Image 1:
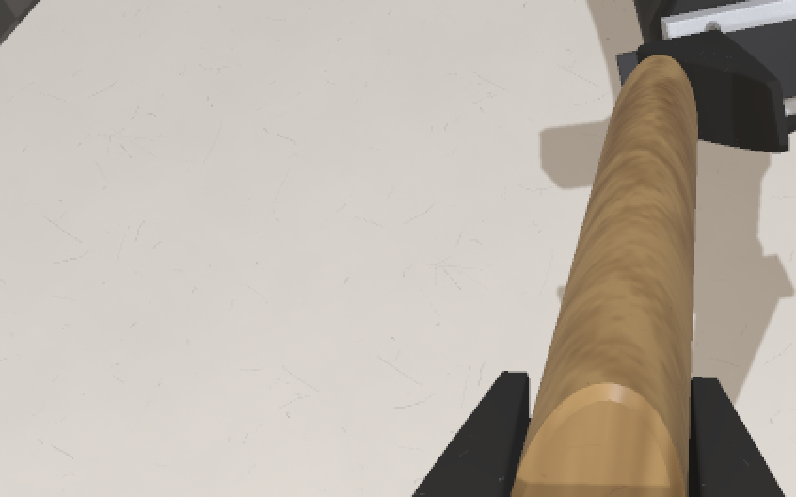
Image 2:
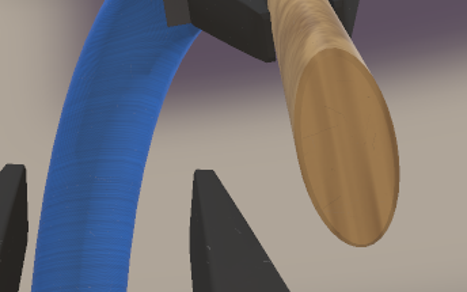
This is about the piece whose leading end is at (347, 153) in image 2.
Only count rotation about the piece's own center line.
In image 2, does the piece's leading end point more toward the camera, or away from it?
Toward

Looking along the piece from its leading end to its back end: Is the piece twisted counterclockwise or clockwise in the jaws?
Counterclockwise

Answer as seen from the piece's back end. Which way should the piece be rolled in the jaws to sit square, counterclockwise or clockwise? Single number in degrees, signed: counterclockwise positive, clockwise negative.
5
